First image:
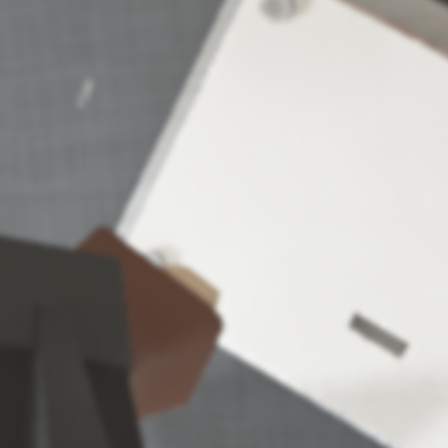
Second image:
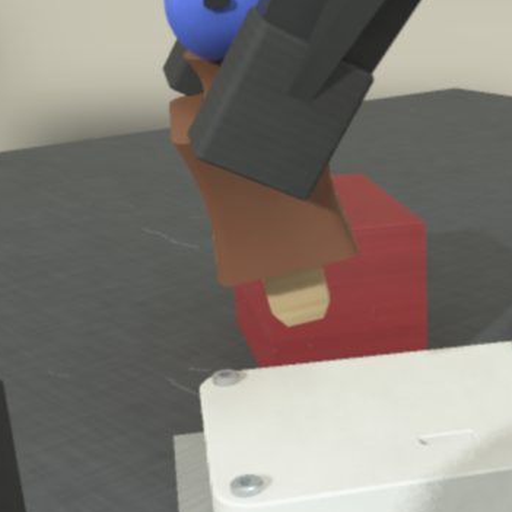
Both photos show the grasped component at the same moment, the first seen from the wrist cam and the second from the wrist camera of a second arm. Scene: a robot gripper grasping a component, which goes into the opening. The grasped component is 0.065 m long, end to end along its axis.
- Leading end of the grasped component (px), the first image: (202, 282)
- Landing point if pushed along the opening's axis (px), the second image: (313, 452)
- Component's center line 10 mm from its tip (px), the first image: (163, 303)
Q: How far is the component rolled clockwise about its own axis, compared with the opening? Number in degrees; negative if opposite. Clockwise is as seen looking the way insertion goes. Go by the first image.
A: +2.7
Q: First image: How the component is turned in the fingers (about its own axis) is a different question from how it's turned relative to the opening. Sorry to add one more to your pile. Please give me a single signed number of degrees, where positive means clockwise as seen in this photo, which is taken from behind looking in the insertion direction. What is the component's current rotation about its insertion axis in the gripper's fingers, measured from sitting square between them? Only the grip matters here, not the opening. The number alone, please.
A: 6.1
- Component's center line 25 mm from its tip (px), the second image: (271, 196)
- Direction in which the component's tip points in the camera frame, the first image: [0.65, -0.37, 0.67]
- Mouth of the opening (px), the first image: (378, 335)
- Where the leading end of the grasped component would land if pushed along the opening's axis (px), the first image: (246, 251)
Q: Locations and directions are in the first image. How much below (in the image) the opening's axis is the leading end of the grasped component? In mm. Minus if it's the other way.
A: -11.4
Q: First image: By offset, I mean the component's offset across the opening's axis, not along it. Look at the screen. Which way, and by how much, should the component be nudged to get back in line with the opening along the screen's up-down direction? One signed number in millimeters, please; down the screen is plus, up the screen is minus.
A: +11.4 mm
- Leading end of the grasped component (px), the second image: (305, 319)
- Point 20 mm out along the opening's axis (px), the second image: (446, 340)
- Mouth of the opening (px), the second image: (446, 437)
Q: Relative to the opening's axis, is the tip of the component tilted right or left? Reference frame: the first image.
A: Right
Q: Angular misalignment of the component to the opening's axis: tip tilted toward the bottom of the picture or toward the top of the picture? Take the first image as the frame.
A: Up
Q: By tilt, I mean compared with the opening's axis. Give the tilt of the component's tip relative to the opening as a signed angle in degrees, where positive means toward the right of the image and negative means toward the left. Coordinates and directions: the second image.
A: +8.3°
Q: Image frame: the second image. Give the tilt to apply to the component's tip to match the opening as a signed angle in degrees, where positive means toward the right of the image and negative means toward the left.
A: -8.3°
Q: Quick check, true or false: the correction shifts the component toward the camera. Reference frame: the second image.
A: False
